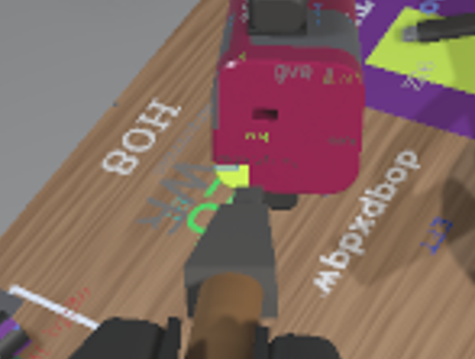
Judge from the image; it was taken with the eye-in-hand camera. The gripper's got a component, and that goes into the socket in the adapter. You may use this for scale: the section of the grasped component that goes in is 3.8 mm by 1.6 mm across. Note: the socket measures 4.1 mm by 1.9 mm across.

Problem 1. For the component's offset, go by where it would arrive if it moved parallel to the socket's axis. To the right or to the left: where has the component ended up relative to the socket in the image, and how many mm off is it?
To the left, 1 mm
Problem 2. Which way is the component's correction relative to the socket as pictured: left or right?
Right
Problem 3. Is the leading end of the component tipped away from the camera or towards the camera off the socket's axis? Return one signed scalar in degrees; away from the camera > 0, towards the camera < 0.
0
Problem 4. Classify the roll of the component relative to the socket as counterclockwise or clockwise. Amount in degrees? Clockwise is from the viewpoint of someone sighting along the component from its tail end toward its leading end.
Can't tell exactly from this view: probably between 24° clockwise and 10° counterclockwise. A closer look or another angle would help.
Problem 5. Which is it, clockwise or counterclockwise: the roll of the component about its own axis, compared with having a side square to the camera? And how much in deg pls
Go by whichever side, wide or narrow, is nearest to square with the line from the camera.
Unclear from this view: somewhere between 14° clockwise and 21° counterclockwise. I'd look again from closer, or from another side.
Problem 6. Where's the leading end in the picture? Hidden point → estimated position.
[249, 190]
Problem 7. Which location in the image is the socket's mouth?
[264, 115]
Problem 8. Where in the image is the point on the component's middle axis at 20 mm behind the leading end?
[236, 262]
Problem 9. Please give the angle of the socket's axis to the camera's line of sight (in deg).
23
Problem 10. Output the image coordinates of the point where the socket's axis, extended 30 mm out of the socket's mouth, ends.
[257, 201]
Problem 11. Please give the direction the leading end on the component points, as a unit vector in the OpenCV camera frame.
[0.04, -0.52, 0.85]
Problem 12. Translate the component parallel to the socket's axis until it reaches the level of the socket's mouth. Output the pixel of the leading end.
[257, 110]
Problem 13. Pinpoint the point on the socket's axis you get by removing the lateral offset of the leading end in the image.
[257, 195]
